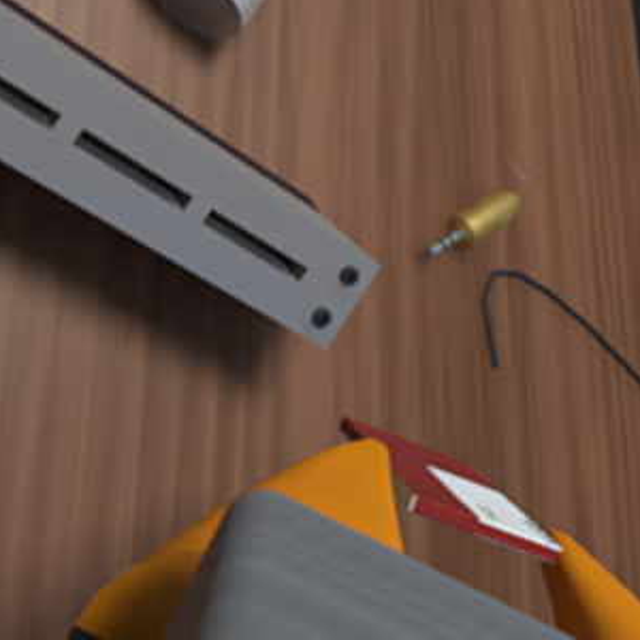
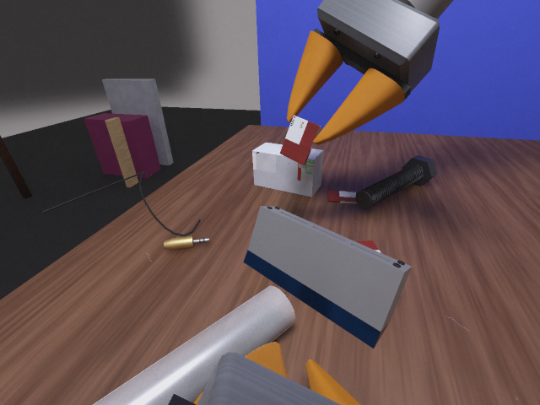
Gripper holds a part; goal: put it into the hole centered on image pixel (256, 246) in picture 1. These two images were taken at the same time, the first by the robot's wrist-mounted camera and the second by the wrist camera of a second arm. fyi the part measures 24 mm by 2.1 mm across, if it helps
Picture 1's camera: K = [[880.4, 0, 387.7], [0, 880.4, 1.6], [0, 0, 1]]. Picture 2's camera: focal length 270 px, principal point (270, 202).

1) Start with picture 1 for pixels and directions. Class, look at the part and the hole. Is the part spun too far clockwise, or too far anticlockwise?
anticlockwise

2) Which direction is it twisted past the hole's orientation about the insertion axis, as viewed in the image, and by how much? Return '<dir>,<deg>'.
counterclockwise,8

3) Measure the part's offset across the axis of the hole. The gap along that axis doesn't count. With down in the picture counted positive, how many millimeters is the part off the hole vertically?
22.1 mm

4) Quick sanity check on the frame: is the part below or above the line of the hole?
Below

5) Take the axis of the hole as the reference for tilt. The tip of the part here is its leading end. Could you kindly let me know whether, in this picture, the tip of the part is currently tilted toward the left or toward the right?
The tip is tilted toward the right.

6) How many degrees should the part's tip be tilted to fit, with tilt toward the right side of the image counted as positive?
-4°

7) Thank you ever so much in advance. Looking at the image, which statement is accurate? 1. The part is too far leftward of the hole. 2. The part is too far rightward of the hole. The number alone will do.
2

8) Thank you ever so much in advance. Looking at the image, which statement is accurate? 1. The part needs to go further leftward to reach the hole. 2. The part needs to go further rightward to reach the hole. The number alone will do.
1

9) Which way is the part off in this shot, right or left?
It's off to the right.

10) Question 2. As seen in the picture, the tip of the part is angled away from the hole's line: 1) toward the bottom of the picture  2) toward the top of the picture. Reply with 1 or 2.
1

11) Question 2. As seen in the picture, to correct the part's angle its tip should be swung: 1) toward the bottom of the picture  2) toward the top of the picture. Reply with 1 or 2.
2

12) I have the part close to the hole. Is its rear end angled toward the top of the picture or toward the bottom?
Top
